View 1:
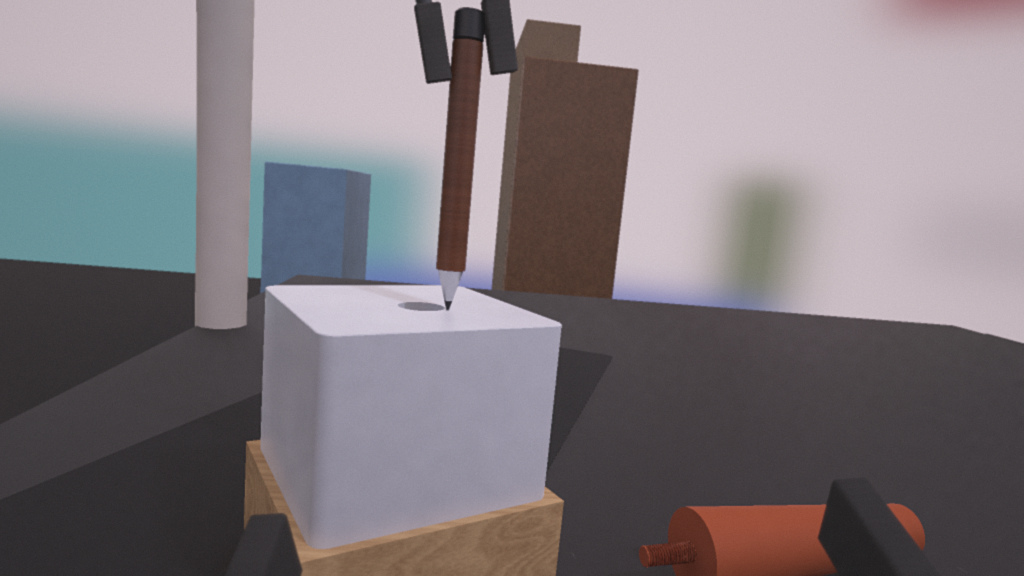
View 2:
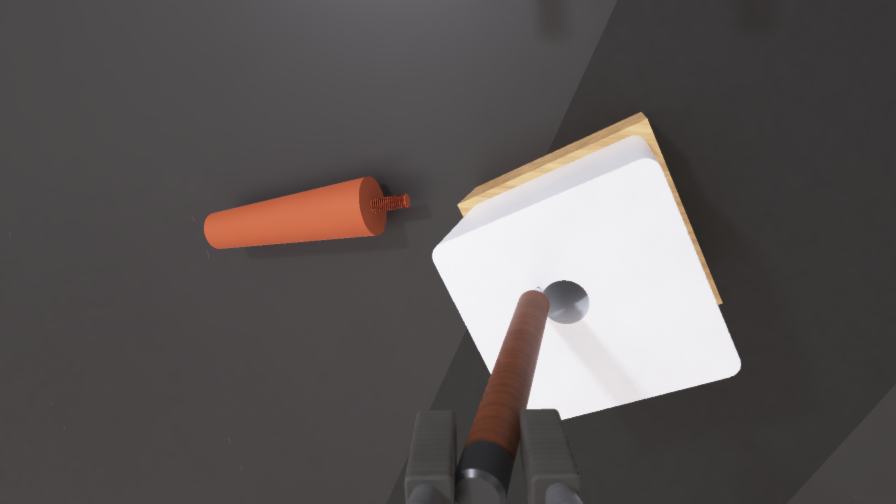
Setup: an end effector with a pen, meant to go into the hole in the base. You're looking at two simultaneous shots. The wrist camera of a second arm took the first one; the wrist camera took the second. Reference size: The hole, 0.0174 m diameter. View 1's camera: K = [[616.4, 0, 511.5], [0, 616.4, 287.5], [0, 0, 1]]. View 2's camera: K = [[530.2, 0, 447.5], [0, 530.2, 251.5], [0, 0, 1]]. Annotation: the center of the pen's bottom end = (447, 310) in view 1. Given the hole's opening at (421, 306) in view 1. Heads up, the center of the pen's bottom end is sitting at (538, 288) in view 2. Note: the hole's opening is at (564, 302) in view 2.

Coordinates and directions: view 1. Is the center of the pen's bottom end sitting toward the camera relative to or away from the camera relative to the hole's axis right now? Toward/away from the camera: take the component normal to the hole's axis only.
toward

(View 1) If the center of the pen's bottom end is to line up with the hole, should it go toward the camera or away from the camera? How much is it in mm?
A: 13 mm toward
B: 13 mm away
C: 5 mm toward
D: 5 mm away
D
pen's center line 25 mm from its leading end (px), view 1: (452, 241)
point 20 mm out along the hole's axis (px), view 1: (425, 252)
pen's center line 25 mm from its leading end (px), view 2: (529, 317)
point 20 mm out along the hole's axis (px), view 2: (560, 326)
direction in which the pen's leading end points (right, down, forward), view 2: [0.27, -0.31, 0.91]
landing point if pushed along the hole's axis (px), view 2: (538, 287)
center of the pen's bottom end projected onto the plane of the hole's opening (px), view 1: (447, 310)

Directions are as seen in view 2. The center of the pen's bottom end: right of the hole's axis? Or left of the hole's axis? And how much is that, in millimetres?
left, 10 mm
